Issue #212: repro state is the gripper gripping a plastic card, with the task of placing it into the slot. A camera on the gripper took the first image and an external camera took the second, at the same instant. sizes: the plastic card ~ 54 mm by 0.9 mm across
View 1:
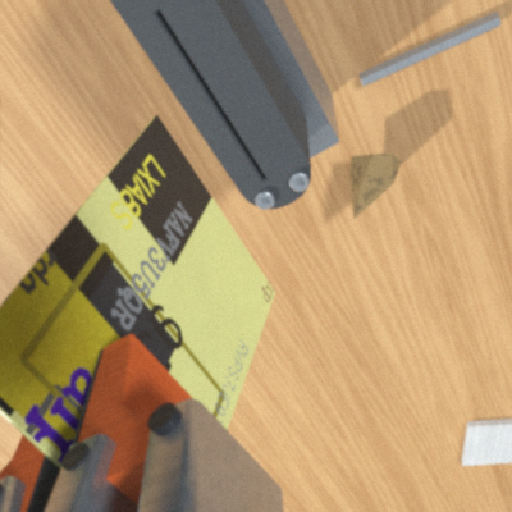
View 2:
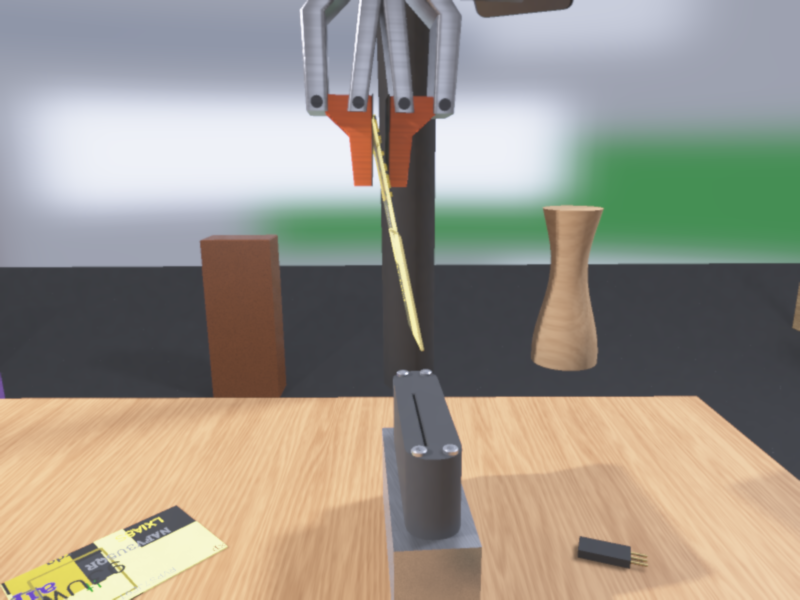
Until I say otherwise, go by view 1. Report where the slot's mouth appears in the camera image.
(215, 103)
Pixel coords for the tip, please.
(220, 211)
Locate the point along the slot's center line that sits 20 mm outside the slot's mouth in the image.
(210, 133)
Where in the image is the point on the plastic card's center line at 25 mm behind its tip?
(190, 267)
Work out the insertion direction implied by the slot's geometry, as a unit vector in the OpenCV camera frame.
[0.01, -0.69, 0.72]
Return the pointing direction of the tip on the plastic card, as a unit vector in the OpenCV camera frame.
[0.22, -0.68, 0.70]
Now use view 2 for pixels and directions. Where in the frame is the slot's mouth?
(419, 416)
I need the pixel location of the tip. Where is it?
(415, 336)
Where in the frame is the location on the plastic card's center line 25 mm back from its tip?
(403, 277)
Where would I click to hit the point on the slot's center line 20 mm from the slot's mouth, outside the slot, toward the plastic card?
(419, 375)
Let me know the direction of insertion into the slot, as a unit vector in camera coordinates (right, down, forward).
[0.01, 0.97, 0.24]
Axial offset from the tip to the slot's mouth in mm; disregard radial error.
41 mm
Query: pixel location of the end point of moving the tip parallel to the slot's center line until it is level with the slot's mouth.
(415, 427)
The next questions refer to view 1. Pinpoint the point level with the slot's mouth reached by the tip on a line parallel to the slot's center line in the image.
(228, 139)
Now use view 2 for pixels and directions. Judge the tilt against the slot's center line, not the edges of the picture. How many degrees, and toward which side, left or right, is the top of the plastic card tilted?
11 degrees, left
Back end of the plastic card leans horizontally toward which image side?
Left
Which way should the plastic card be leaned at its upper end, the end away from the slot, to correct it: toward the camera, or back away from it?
Toward the camera
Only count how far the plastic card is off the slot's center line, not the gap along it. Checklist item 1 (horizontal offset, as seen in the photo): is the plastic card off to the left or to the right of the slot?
Left
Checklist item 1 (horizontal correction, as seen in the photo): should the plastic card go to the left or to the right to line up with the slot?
Right
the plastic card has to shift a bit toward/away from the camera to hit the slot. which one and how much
away, 11 mm
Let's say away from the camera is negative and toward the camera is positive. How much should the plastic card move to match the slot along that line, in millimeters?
-11 mm
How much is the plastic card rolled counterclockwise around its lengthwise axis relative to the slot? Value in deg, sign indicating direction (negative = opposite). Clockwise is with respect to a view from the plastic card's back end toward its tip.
1
